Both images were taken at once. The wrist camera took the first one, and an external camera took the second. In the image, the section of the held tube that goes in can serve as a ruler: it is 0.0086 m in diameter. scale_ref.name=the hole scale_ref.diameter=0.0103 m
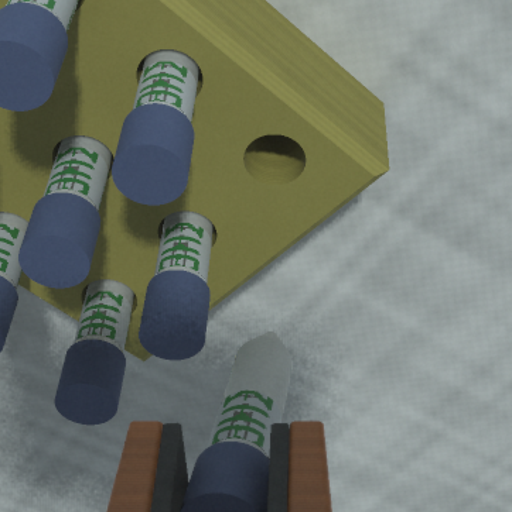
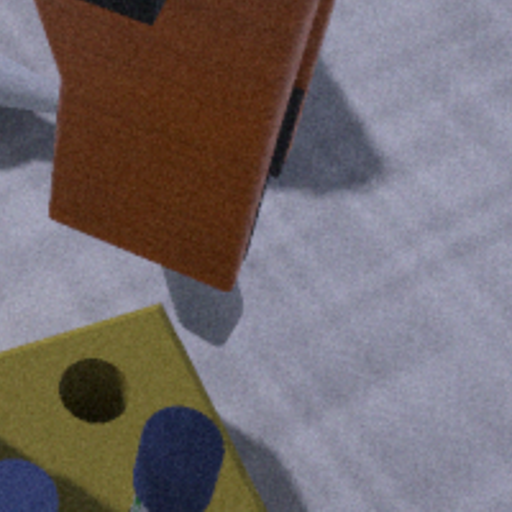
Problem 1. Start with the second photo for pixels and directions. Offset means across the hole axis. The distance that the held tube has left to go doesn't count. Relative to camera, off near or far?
Near
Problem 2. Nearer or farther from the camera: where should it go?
farther
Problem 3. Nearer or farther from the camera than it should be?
nearer
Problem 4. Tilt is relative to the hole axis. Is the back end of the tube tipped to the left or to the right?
left
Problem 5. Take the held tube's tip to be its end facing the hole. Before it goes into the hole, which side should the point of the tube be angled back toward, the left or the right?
It should be angled back toward the left.
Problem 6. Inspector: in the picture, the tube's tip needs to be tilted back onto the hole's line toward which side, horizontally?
Left
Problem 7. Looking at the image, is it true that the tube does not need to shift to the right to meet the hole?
Yes
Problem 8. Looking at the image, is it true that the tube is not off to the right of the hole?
No
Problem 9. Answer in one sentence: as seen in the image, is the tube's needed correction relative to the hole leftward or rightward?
Its needed correction is leftward.
